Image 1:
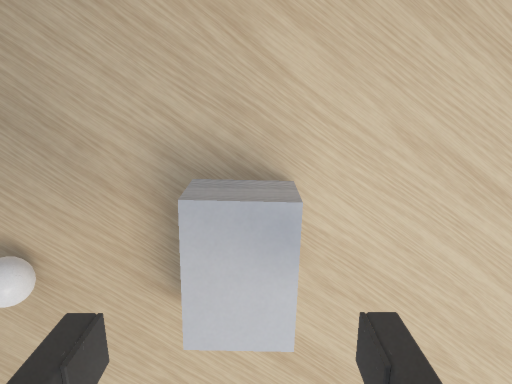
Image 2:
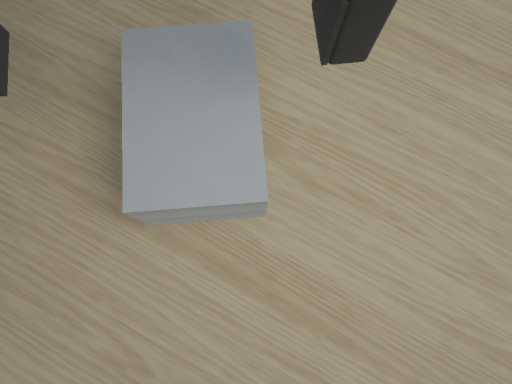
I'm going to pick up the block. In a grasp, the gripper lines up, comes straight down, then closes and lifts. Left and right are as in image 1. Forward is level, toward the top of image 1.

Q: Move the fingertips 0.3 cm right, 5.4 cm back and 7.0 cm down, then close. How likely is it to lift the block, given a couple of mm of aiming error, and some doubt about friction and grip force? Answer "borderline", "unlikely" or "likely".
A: borderline

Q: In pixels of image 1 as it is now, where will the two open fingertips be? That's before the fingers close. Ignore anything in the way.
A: (163, 337) and (325, 336)

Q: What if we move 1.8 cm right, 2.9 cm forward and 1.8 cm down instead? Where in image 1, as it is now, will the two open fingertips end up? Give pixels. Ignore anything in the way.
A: (157, 253) and (392, 252)

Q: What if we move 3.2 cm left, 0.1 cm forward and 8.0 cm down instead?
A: (106, 251) and (272, 251)
